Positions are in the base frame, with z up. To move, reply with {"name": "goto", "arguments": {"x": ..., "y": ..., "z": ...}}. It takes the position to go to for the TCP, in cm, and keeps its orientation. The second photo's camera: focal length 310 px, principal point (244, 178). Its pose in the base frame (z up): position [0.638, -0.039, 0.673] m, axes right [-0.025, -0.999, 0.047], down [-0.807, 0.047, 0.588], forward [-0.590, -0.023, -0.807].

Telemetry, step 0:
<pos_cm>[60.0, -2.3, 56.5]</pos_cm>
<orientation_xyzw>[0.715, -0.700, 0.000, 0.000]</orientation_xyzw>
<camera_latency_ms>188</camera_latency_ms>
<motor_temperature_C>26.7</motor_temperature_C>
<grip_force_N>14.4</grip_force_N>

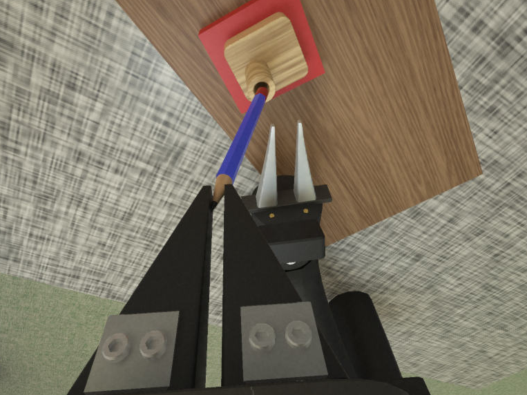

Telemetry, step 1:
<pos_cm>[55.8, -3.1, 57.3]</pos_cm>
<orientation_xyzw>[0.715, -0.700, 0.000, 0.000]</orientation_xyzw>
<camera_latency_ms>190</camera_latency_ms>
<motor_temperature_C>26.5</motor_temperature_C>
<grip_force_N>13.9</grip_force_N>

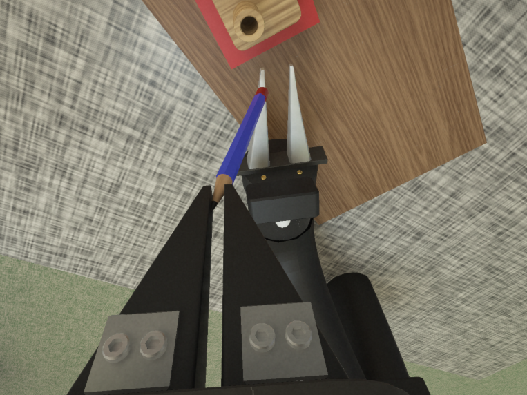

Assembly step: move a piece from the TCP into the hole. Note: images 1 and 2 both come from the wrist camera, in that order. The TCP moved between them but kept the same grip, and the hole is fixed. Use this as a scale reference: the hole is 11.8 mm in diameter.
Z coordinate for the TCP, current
57.3 cm
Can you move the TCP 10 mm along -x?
{"name": "goto", "arguments": {"x": 54.8, "y": -3.1, "z": 57.3}}
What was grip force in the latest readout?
13.9 N
